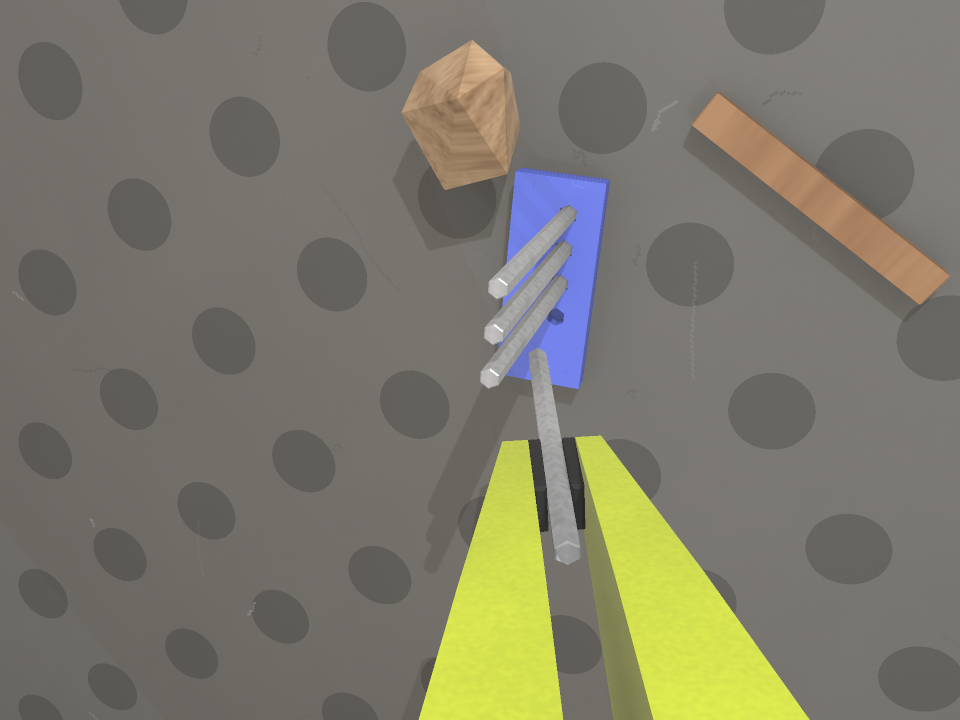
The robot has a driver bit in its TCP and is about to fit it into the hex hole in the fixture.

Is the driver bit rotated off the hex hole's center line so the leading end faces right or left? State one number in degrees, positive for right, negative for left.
-16
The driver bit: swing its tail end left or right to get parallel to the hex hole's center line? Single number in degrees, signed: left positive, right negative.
16
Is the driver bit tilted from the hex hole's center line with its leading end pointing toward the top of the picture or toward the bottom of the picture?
up
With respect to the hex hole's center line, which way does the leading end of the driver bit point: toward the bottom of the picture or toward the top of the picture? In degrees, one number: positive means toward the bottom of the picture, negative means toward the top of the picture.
-2
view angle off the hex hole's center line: 21°
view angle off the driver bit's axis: 23°
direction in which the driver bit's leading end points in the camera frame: [0.00, -0.39, 0.92]
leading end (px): (537, 356)
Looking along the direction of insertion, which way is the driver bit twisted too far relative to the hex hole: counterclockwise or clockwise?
counterclockwise
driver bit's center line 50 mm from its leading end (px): (557, 486)
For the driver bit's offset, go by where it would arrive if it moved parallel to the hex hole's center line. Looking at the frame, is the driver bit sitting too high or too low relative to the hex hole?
Too high
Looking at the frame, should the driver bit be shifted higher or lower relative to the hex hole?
Lower
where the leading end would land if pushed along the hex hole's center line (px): (574, 298)
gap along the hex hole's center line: 40.6 mm
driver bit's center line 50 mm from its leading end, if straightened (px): (463, 470)
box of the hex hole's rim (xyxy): [547, 308, 564, 325]
